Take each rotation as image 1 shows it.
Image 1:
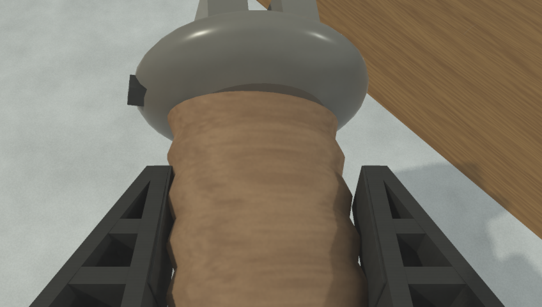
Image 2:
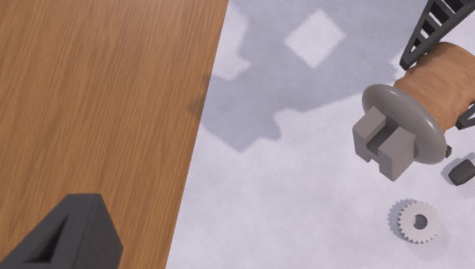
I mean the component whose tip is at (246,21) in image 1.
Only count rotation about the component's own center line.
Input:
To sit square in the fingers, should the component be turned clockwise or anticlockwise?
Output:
anticlockwise
